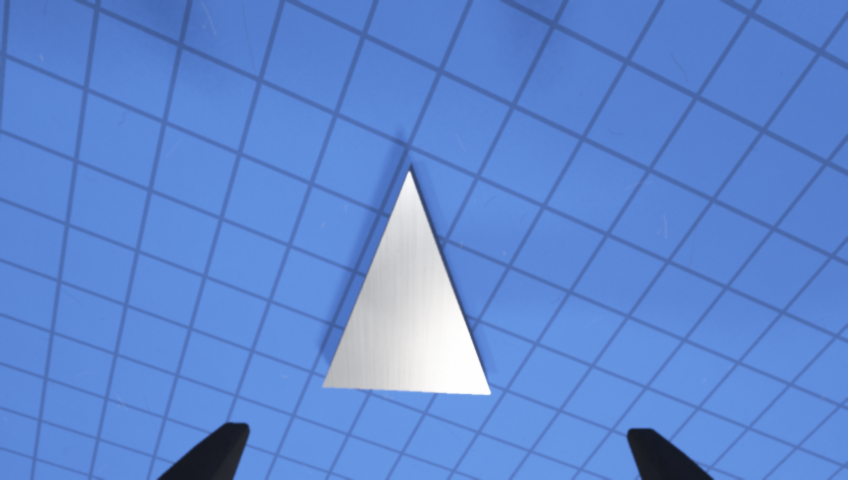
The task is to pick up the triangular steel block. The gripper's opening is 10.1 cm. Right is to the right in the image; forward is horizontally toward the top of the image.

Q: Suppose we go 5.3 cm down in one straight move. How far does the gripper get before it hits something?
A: All the way
